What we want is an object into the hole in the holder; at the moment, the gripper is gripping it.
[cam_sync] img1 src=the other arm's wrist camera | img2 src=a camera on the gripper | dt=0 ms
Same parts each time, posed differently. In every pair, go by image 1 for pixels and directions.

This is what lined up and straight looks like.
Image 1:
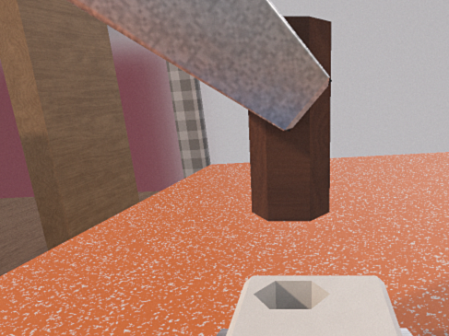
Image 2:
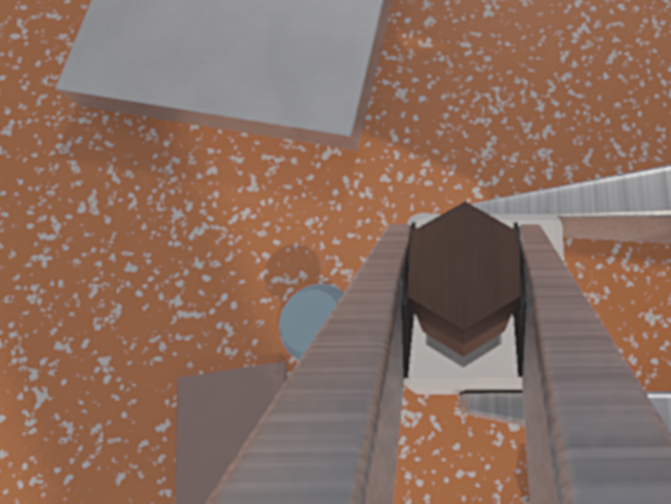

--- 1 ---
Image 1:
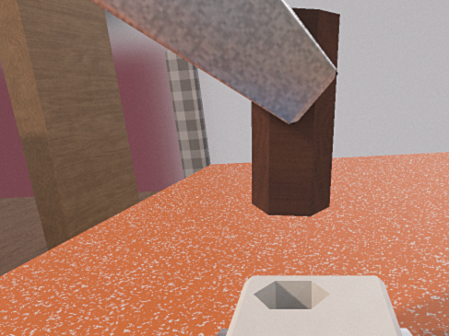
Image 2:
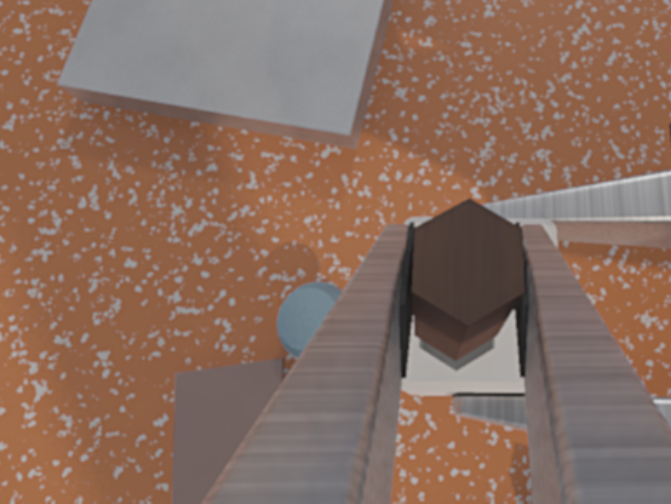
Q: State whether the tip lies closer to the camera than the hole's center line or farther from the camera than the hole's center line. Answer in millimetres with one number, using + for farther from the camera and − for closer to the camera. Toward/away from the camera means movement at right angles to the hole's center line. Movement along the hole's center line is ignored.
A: 0.1
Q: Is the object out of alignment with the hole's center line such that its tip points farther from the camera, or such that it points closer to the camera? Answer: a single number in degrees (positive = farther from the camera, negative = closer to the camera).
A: 3
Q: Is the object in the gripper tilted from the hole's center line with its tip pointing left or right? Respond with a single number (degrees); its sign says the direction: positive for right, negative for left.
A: -2
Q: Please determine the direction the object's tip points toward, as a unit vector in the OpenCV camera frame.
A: [-0.05, 0.94, 0.33]
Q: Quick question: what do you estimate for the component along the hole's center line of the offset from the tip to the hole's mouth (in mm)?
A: 26.9 mm

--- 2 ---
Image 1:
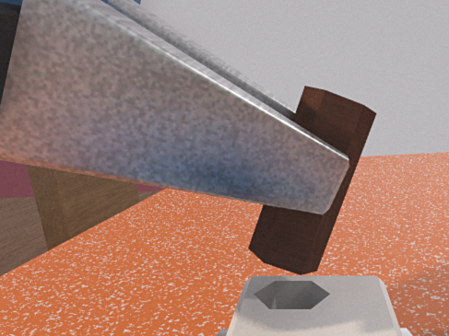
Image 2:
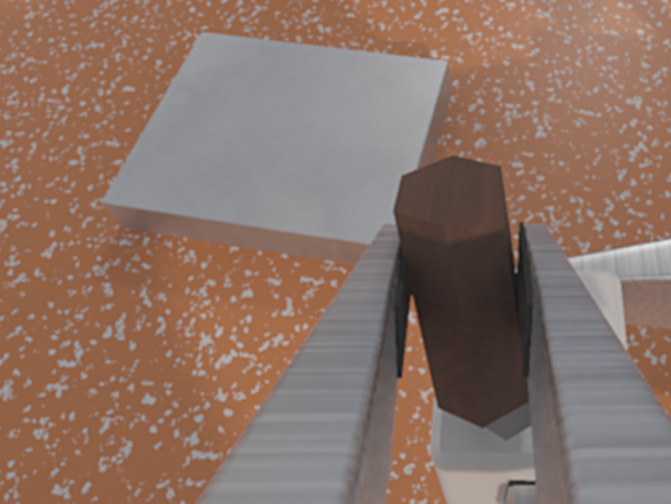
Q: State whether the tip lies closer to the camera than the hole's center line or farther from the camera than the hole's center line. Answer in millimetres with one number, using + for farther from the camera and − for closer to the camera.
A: 4.6
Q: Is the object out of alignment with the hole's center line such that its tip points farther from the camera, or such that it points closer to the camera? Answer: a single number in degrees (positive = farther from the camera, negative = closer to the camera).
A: -5
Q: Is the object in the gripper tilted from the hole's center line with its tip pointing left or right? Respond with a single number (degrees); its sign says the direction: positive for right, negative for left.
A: -20
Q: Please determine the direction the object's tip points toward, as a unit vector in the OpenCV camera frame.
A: [-0.34, 0.92, 0.16]
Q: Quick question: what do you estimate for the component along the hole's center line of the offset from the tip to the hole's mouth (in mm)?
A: 9.0 mm

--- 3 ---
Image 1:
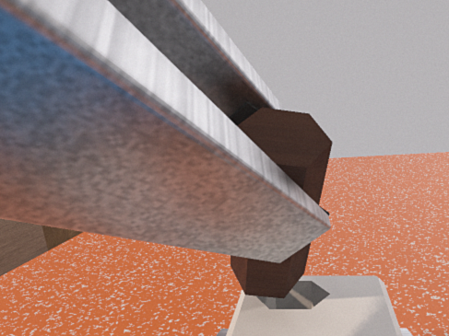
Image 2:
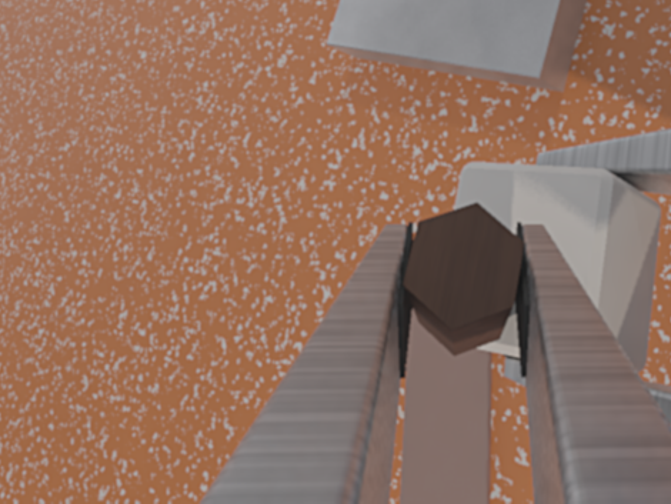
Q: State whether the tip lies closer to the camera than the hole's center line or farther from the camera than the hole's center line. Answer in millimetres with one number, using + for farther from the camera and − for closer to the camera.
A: 2.3
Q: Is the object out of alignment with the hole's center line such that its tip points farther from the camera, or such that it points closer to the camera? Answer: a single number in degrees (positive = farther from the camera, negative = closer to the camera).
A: 32
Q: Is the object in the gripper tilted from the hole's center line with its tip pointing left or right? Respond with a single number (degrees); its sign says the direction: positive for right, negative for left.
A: -6
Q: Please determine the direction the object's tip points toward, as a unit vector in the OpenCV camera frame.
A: [-0.15, 0.66, 0.74]
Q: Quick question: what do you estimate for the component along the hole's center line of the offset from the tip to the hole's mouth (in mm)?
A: 7.0 mm
